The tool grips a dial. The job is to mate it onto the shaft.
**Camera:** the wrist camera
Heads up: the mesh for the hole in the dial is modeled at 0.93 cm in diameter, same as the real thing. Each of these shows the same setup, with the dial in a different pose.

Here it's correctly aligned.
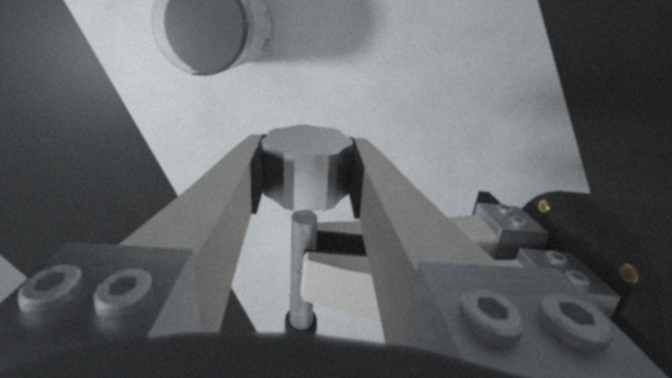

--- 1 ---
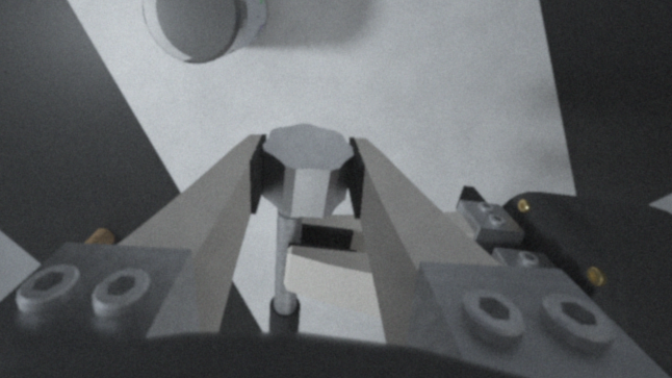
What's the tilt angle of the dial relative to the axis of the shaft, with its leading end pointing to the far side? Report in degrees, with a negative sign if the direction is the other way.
5
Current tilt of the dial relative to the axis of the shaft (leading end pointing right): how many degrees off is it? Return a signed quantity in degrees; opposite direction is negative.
-2
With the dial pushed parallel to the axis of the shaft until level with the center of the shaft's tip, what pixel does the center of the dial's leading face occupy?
[301, 214]
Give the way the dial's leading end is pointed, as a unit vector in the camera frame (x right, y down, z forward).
[-0.08, 0.89, 0.45]
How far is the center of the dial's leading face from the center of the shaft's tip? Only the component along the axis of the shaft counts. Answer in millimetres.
10.0 mm

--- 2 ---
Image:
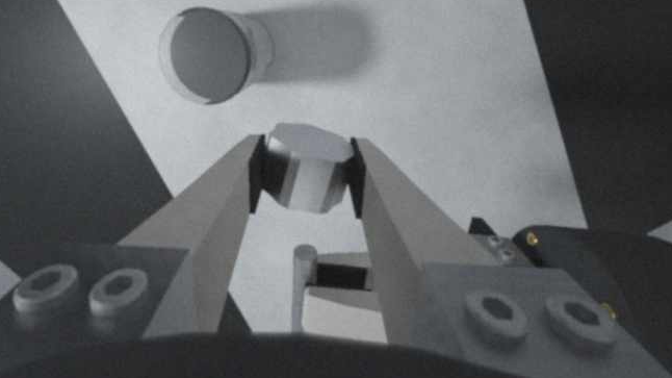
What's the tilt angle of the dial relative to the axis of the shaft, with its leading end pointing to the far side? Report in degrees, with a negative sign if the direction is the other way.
1
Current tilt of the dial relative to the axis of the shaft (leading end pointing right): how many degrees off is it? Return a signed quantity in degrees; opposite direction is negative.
-13
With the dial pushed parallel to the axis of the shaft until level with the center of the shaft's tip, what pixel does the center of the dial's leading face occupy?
[298, 255]
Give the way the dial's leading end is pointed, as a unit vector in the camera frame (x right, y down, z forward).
[-0.23, 0.92, 0.31]
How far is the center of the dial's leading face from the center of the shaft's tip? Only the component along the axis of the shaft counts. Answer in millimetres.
27.2 mm

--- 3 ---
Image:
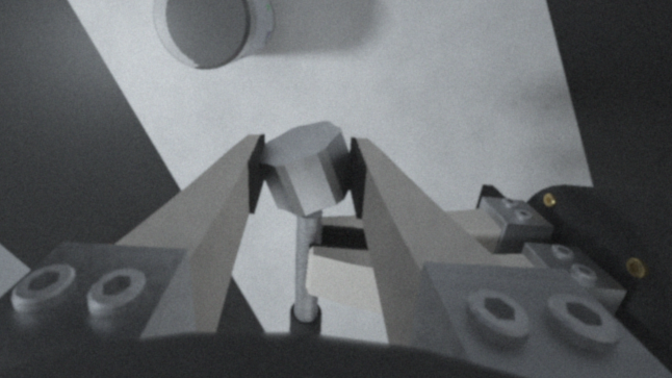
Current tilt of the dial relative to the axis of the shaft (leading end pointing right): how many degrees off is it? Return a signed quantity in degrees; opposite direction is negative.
21
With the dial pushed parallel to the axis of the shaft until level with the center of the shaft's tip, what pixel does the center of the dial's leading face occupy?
[314, 211]
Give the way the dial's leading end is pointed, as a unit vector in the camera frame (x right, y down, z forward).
[0.35, 0.89, 0.30]
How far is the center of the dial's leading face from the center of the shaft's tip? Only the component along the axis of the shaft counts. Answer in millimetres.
9.1 mm

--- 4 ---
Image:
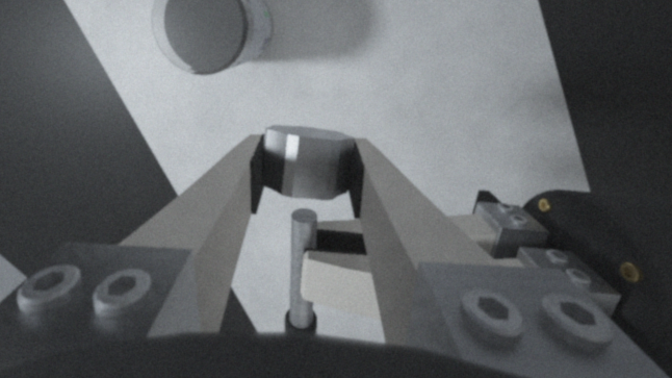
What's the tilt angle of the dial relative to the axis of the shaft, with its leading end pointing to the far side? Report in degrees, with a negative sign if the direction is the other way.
-12
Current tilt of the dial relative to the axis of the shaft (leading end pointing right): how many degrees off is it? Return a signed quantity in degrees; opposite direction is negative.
-5
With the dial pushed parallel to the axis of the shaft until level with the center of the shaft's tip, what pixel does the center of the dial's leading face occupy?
[302, 217]
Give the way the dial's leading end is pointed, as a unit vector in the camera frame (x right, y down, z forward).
[-0.11, 0.99, 0.10]
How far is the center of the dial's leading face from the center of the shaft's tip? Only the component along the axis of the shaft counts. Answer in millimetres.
12.2 mm

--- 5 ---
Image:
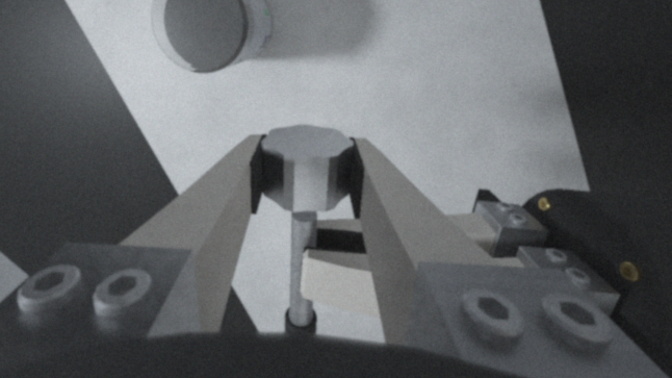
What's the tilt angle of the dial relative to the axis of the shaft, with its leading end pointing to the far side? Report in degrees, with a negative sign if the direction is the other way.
1
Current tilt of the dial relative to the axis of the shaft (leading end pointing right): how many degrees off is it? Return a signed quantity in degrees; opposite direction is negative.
0
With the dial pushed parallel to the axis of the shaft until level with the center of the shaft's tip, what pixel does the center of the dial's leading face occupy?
[304, 214]
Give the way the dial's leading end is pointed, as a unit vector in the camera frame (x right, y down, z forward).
[-0.02, 0.95, 0.32]
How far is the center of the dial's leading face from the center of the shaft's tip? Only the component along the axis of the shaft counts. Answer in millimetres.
9.8 mm

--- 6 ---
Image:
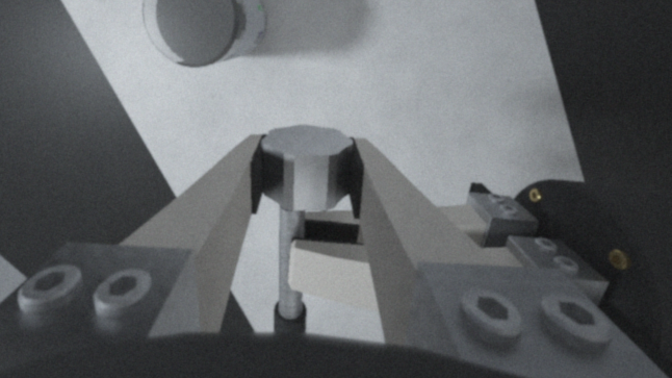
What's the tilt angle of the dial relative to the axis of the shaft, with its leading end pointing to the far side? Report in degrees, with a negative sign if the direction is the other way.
0
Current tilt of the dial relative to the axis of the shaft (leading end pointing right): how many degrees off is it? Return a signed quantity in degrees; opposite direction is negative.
0
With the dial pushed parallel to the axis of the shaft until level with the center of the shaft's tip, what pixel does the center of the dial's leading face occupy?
[304, 205]
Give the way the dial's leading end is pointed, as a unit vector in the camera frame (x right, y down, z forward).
[-0.02, 0.95, 0.30]
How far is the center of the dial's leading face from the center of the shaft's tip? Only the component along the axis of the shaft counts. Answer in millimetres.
6.4 mm
